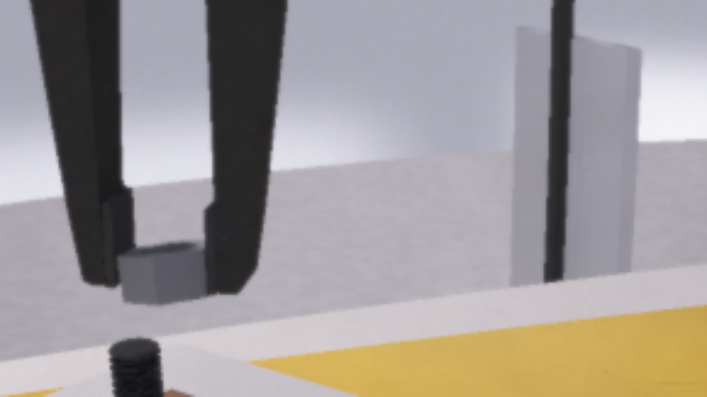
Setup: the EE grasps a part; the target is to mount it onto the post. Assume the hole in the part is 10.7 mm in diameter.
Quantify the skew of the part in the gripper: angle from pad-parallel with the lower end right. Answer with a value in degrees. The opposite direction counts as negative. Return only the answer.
7
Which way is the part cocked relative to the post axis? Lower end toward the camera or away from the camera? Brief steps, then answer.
If it were straight, the part would be seen about 72° from end-on
It's seen about 79° from end-on
Its back end leans 79 - 72 = 7° away from the camera, so its lower end points toward the camera
Answer: toward
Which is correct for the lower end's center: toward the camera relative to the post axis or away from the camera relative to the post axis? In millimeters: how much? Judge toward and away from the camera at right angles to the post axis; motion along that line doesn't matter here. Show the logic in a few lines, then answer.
Lower end at (173, 294), post at (134, 346)
Gap along the axis ≈ 9.9 mm
Pushed straight on, it lands at (177, 346)
Its miss has a component of 3.6 px toward the camera
Scale that way ≈ 1.88 px/mm
Offset = 3.6 / 1.88 = 1.9 mm
Answer: 1.9 mm toward
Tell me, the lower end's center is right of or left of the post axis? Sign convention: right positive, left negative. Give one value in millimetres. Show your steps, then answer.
Lower end at (173, 294), post at (134, 346)
Gap along the axis ≈ 9.9 mm
Pushed straight on, it lands at (177, 346)
Its miss has a component of 43.2 px right
Scale that way ≈ 5.44 px/mm
Offset = 43.2 / 5.44 = 7.9 mm
Answer: 7.9
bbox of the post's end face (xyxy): [108, 337, 159, 355]
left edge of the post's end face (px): (108, 348)
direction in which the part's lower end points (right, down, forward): [0.08, 0.94, 0.33]
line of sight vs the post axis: 70 degrees
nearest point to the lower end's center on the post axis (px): (129, 295)
